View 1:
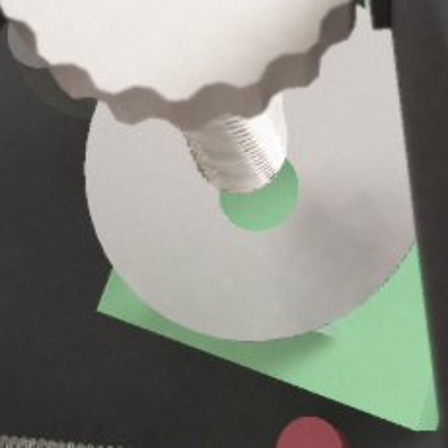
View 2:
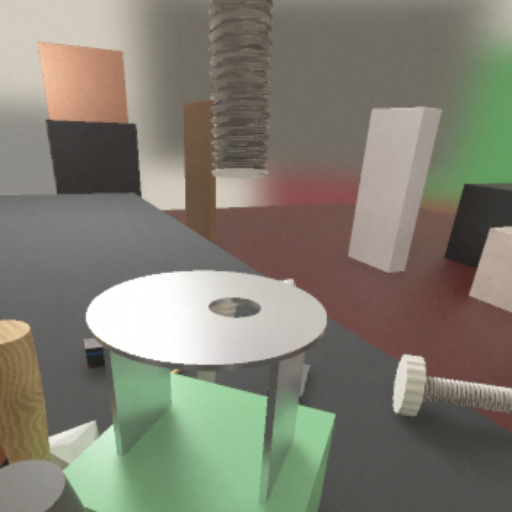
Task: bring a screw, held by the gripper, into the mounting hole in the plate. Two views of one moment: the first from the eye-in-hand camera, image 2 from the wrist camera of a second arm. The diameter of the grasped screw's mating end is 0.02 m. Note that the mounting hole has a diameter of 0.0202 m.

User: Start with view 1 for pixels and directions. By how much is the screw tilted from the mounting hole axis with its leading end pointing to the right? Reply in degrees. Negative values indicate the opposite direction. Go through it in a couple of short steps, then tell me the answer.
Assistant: Leading end at (240, 147)
50 mm back along its center line: (220, 72)
If it were straight, that would be at (174, 84)
The difference has a component of 45.3 px to the right
At about 5.7 px/mm, that's 45.3 / 5.7 = 7.9 mm
Its tail end leans asin(7.9 / 50) = 9° that way, so its leading end points to the left
Answer: -9
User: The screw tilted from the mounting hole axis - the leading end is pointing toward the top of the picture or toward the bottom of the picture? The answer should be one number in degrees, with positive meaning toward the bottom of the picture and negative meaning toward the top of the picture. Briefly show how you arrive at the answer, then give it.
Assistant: Leading end at (240, 147)
50 mm back along its center line: (220, 72)
If it were straight, that would be at (174, 84)
The difference has a component of 11.3 px toward the top of the picture
At about 5.73 px/mm, that's 11.3 / 5.73 = 2.0 mm
Its tail end leans asin(2.0 / 50) = 2° that way, so its leading end points toward the bottom of the picture
Answer: +2
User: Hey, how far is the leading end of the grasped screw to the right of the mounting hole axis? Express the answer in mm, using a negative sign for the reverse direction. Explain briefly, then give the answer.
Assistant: Leading end at (240, 147), mounting hole at (257, 188)
Gap along the axis ≈ 45.9 mm
Pushed straight in, it lands at (282, 188)
Its miss has a component of 24.6 px to the right
Scale that way ≈ 4.02 px/mm
Offset = 24.6 / 4.02 = 6.1 mm
Answer: +6.1
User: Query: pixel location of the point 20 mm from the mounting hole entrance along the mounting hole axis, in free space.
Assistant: (239, 172)
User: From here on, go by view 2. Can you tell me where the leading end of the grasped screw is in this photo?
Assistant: (240, 176)
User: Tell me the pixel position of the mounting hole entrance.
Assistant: (234, 307)
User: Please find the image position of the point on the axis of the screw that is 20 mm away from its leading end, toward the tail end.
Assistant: (240, 110)
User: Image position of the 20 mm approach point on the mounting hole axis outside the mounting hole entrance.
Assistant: (236, 255)
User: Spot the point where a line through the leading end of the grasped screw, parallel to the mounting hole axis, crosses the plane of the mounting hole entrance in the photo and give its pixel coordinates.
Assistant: (235, 301)
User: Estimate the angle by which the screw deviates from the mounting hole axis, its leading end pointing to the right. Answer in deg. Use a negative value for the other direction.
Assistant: +2
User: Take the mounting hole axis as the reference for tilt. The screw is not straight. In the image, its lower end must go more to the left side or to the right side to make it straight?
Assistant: left
